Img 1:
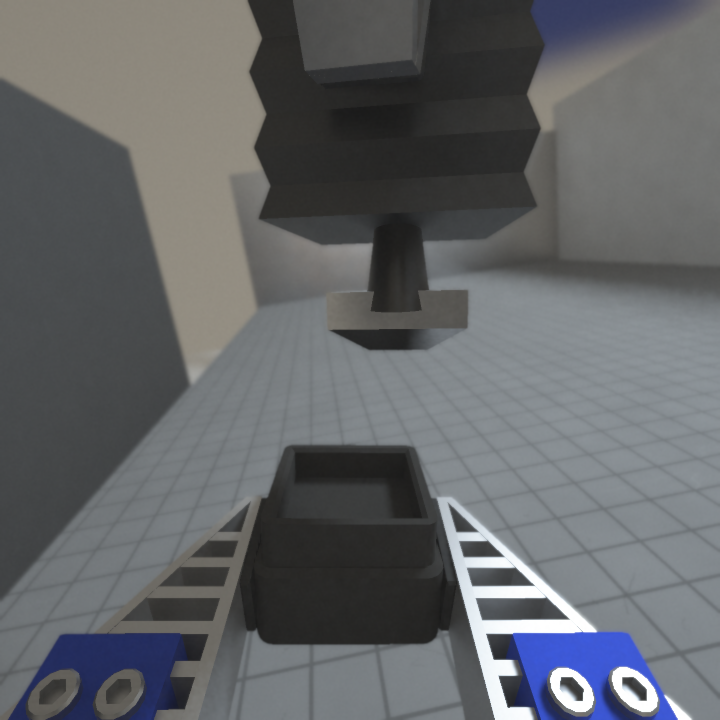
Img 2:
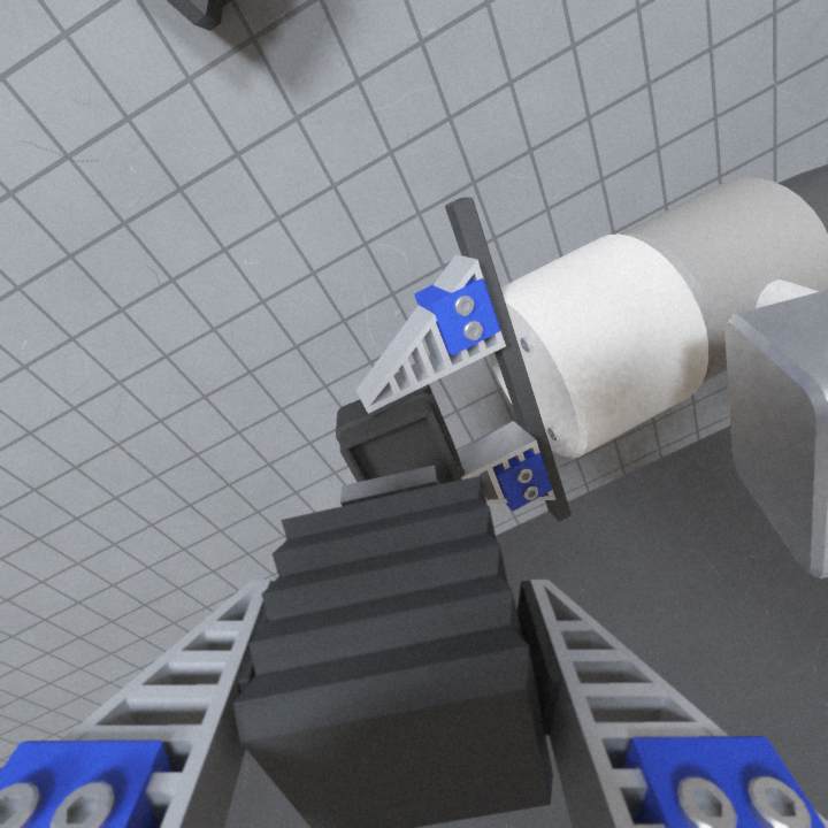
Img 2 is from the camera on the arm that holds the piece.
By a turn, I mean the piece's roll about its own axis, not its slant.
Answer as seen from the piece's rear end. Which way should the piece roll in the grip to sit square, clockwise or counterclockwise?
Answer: clockwise
